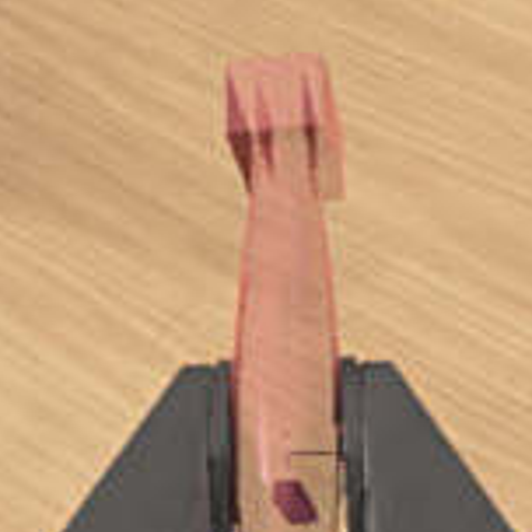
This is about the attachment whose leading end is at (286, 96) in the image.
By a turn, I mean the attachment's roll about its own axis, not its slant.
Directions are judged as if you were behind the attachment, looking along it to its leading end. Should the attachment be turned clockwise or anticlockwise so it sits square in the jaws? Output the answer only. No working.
Clockwise

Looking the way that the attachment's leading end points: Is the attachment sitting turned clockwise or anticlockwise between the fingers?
Anticlockwise

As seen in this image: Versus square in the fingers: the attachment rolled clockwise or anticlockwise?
Anticlockwise
